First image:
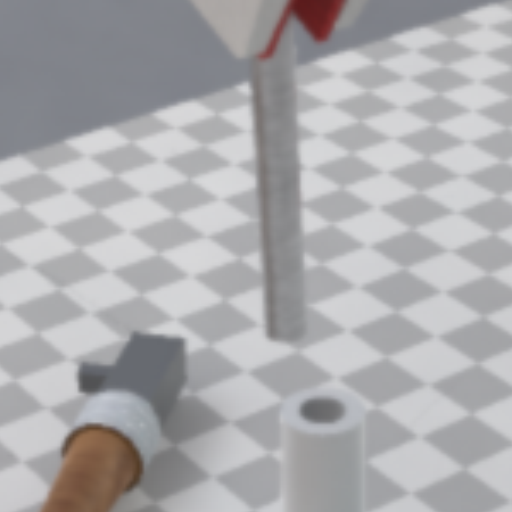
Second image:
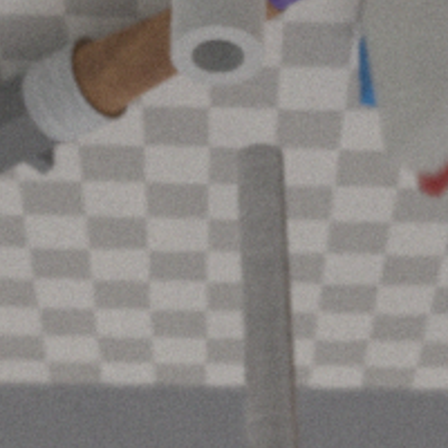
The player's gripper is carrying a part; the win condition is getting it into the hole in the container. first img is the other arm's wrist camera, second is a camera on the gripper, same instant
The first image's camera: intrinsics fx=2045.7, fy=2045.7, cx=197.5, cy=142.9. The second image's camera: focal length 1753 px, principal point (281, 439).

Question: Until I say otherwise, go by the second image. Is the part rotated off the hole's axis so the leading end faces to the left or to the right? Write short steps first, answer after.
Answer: Leading end at (260, 157)
20 mm back along its center line: (268, 343)
If it were straight, that would be at (260, 343)
The difference has a component of 8.5 px to the right
At about 11.24 px/mm, that's 8.5 / 11.24 = 0.8 mm
Its tail end leans asin(0.8 / 20) = 2° that way, so its leading end points to the left
Answer: left
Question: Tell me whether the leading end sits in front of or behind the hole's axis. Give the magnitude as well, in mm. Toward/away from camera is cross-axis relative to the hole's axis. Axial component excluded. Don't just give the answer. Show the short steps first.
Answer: The second image: leading end at (260, 157), hole at (217, 56)
The first image: leading end at (286, 330), hole at (322, 410)
Let g be the gap along the axis, d the offset away from the second image's camera, and s the offset to the right in the second image
s ≈ 4.1 mm
In the second image it looks 9.2 mm out along the axis: 0.79 g + 0.62 d - 0.01 s = 9.2
In the first image it looks -3.7 mm across the axis (right is positive): -0.62 d - 0.79 s = -3.7
Solving: g = 11.1 mm, d = 0.7 mm
Answer: 0.7 mm behind
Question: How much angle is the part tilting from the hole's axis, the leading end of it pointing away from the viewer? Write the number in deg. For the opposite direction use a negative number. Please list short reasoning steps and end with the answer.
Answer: Leading end at (260, 157)
20 mm back along its center line: (268, 343)
If it were straight, that would be at (260, 343)
The difference has a component of 0.5 px toward the viewer
At about 5.47 px/mm, that's 0.5 / 5.47 = 0.1 mm
Its tail end leans asin(0.1 / 20) = 0° that way
Answer: 0
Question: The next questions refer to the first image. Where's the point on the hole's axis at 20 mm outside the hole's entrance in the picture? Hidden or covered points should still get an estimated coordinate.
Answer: (320, 246)
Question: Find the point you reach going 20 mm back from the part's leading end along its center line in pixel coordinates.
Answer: (277, 161)
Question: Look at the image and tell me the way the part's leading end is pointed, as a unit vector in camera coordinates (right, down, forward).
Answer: [0.06, 0.89, 0.46]
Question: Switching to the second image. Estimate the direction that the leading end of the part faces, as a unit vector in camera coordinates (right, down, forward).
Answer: [-0.04, -0.90, 0.44]
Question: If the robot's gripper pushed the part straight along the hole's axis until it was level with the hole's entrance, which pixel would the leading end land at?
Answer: (260, 62)
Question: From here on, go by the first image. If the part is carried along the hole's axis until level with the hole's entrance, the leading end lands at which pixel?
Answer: (287, 420)
